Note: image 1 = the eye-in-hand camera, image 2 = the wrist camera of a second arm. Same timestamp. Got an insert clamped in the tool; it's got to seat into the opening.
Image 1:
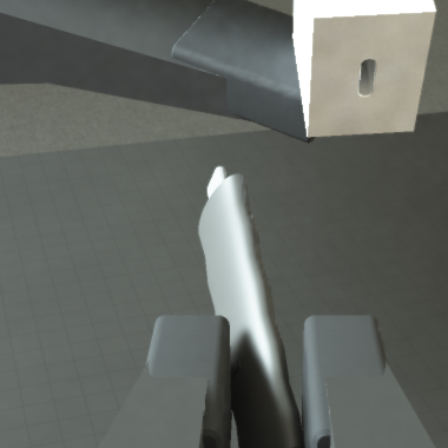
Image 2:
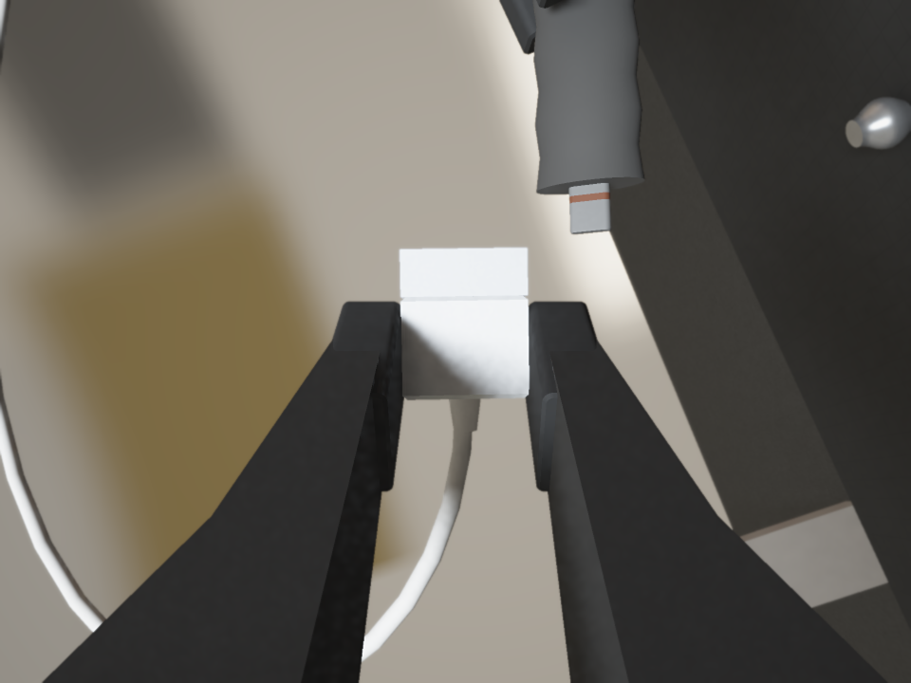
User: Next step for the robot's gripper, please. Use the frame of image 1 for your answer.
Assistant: Tilt the insert's tail end 6 degrees left, pivoting on its tip. Turn it 22 degrees counterclockwise, as seen from its tail end. Shift the insert 23.9 mm right and 14.7 mm to the near side. Then guide it straight in.
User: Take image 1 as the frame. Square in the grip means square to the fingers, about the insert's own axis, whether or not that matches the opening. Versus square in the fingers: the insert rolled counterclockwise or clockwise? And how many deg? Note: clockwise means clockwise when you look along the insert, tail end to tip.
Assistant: clockwise, 22 degrees
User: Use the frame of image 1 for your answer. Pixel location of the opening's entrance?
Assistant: (367, 78)
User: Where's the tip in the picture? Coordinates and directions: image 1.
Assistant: (215, 179)
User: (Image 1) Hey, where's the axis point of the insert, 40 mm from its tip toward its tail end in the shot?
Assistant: (260, 397)
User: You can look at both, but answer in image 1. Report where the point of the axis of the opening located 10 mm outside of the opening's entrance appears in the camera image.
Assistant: (377, 128)
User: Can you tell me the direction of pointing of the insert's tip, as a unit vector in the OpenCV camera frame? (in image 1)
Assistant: [-0.17, -0.84, 0.52]
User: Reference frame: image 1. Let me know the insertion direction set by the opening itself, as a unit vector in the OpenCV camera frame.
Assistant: [-0.07, -0.85, 0.53]
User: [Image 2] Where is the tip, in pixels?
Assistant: (590, 232)
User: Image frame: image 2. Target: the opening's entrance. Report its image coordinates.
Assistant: (462, 254)
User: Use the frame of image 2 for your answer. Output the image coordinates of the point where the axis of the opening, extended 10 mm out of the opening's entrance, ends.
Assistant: (461, 196)
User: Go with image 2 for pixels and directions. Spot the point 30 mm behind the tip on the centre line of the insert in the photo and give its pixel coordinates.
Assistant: (584, 27)
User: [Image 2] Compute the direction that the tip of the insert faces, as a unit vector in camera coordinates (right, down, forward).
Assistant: [0.01, 1.00, -0.10]
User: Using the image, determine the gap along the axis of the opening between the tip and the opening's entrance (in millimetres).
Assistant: 0.3 mm
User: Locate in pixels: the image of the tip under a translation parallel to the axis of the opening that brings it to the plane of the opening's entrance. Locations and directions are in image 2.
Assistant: (590, 234)
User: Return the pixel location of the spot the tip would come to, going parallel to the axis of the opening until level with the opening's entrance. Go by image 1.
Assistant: (215, 177)
